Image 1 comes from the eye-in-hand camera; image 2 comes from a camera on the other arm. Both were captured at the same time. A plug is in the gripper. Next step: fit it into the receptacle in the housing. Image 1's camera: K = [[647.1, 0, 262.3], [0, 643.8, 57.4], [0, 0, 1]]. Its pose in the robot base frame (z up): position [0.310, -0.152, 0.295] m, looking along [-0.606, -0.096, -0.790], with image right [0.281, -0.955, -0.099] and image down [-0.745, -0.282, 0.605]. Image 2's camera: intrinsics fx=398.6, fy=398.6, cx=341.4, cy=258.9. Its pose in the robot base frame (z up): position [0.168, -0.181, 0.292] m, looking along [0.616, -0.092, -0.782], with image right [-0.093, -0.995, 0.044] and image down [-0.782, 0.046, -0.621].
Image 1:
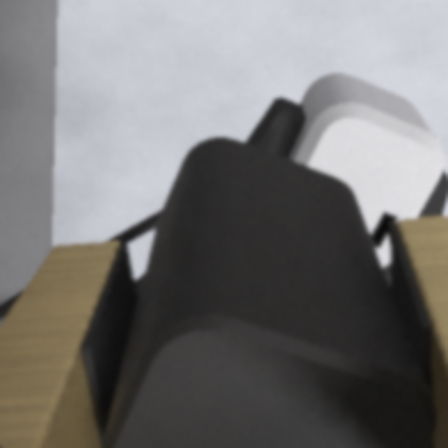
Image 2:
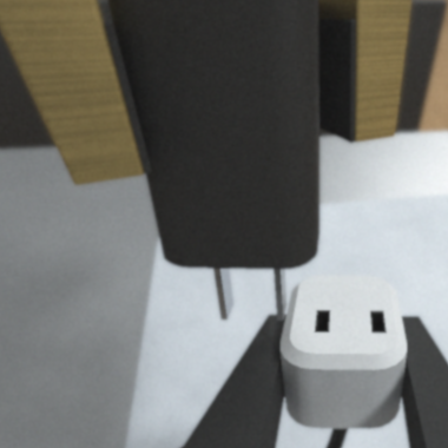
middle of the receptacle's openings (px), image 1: [353, 218]
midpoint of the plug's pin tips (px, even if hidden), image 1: [254, 170]
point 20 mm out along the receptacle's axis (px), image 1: [370, 281]
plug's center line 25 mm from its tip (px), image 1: [258, 239]
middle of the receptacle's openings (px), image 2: [350, 321]
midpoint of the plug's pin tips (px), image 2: [255, 313]
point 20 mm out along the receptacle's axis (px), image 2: [351, 244]
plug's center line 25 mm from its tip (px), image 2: [244, 213]
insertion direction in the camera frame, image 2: [-0.01, 0.87, 0.50]
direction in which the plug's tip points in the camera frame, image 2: [-0.02, 0.88, 0.47]
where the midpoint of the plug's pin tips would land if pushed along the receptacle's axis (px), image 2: [255, 314]
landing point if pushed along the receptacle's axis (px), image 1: [254, 169]
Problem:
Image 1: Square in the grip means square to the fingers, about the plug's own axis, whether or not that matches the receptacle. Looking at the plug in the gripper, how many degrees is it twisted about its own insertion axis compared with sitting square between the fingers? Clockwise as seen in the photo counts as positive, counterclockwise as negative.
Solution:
28°
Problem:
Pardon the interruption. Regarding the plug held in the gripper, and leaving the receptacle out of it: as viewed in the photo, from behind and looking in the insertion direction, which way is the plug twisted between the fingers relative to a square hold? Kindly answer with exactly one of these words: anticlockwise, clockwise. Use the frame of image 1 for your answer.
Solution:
clockwise
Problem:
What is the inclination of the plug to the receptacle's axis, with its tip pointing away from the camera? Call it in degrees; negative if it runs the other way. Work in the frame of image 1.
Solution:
1
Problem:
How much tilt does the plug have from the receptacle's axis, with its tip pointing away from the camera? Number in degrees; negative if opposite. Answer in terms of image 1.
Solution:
1
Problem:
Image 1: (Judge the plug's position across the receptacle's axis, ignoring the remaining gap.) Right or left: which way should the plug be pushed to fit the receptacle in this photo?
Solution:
It should be pushed to the right.
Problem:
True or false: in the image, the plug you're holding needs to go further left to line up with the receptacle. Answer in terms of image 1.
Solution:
False
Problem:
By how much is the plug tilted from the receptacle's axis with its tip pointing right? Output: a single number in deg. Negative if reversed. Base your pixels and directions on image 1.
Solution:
-2
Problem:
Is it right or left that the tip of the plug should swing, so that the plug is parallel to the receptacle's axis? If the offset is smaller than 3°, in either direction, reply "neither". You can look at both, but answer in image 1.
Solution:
neither
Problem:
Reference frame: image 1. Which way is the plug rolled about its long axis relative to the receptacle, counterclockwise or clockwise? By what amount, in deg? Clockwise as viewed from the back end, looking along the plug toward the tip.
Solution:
counterclockwise, 1°
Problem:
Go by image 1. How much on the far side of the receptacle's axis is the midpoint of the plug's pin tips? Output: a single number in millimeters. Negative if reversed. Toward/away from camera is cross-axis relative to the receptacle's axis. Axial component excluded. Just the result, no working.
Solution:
-13.8
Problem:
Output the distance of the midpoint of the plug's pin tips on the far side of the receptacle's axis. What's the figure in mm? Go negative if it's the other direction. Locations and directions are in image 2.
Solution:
5.0
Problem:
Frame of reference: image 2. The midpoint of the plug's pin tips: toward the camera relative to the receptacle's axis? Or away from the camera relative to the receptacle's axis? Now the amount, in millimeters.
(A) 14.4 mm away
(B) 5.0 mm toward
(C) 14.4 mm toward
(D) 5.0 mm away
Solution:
D
